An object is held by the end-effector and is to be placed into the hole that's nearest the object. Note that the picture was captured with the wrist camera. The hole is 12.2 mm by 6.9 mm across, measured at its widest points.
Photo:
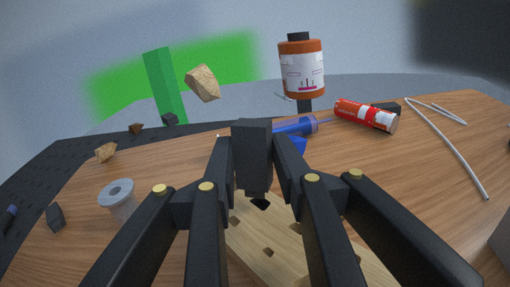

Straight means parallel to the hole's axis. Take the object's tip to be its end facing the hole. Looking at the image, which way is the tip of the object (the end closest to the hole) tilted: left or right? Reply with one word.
left
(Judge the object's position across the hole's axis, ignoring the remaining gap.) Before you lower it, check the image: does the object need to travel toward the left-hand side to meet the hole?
No
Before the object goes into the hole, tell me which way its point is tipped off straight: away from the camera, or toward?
Toward
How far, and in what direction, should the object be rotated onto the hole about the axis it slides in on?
35 degrees clockwise
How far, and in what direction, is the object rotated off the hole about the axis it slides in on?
35 degrees counterclockwise
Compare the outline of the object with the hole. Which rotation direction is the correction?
Clockwise
